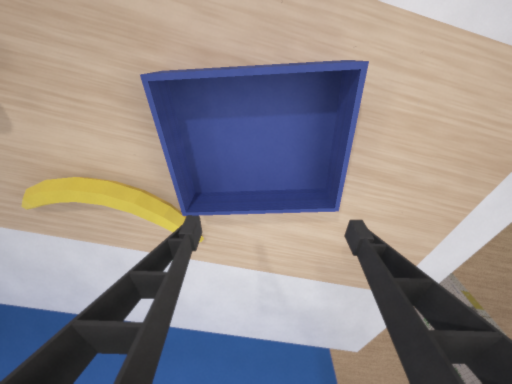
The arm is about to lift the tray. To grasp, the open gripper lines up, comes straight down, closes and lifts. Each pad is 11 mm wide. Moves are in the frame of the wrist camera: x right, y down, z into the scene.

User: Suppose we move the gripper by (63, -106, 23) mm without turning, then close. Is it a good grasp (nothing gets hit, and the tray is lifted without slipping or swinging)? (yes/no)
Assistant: no

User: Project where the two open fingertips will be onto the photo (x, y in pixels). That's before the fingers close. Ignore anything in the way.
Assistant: (302, 63) and (425, 66)
